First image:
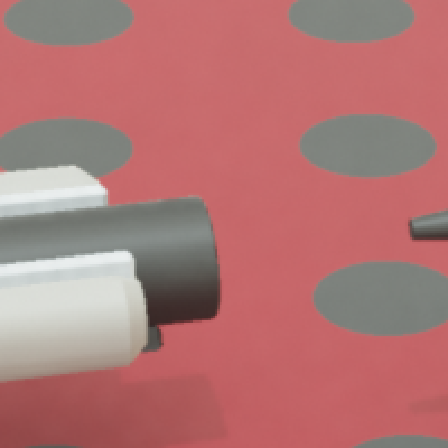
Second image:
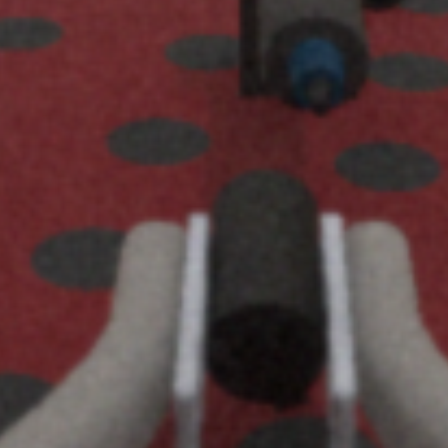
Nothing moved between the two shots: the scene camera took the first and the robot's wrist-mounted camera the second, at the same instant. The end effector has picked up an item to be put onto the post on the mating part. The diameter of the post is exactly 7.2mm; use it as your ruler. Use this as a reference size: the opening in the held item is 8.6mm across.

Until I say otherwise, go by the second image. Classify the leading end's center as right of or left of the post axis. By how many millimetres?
7.6 mm left
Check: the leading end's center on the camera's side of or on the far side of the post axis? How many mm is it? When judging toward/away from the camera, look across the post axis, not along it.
3.8 mm to the far side
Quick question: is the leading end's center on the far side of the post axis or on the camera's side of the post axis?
far side
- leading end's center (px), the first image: (207, 257)
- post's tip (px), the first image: (411, 229)
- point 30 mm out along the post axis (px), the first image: (112, 266)
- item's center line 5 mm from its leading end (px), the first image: (158, 263)
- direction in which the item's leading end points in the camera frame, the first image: [0.95, -0.14, 0.29]
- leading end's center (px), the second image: (265, 215)
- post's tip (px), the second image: (320, 109)
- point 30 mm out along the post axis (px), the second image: (333, 229)
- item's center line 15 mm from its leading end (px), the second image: (265, 284)
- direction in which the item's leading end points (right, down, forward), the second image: [0.00, -0.40, 0.92]
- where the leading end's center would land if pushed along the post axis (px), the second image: (263, 140)
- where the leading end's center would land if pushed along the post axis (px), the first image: (391, 234)
